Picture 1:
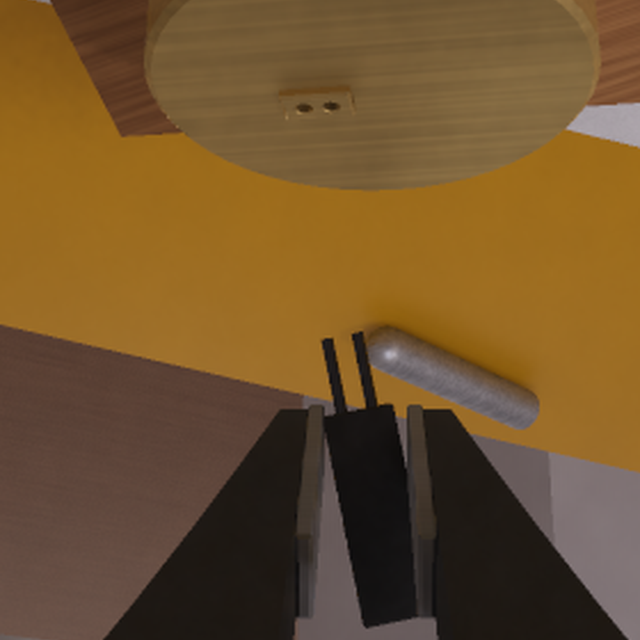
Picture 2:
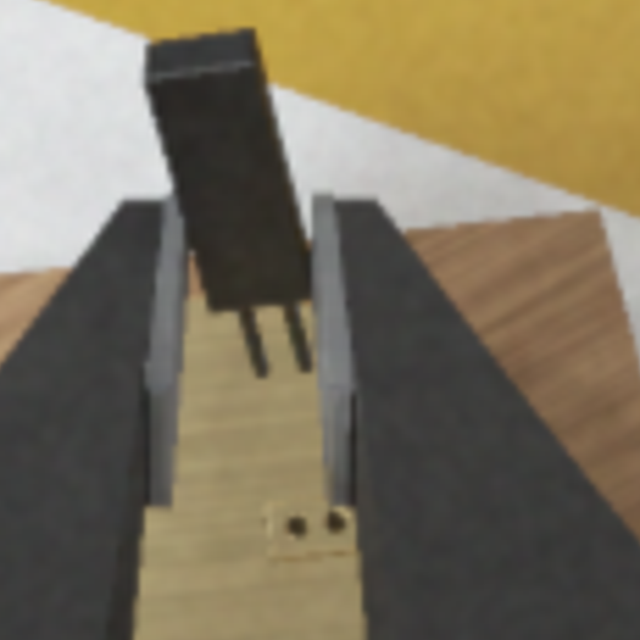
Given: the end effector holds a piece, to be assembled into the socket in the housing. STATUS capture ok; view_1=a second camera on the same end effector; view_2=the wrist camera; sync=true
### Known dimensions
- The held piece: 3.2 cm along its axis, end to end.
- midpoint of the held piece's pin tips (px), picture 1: (342, 335)
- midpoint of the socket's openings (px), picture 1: (317, 108)
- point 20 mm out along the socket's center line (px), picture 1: (314, 252)
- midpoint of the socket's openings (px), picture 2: (316, 522)
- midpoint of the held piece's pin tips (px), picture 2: (283, 369)
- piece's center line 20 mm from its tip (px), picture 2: (231, 177)
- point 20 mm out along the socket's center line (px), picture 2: (322, 421)
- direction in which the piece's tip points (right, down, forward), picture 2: [0.20, 0.82, 0.53]
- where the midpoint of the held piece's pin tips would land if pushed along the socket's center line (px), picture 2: (279, 535)
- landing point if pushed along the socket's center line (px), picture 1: (344, 103)
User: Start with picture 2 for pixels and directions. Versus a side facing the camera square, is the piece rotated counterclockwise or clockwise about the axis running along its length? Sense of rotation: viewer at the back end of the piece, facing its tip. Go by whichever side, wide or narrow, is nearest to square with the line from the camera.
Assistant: clockwise
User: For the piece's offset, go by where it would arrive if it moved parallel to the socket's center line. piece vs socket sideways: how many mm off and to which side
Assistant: 3.3 mm, left
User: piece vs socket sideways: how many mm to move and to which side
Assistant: 3.3 mm, right
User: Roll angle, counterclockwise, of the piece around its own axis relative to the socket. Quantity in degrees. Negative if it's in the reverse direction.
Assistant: -7.1
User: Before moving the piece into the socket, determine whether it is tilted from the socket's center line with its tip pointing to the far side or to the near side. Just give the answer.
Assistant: near side
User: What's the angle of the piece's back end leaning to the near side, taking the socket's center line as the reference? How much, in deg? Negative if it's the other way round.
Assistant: -16.6
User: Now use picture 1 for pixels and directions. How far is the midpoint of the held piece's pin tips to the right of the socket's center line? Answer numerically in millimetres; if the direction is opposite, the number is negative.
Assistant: 3.3
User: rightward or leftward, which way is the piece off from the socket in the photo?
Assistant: rightward
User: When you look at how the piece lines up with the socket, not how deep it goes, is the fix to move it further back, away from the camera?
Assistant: Yes
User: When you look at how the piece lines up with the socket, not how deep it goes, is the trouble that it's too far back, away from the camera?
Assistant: No
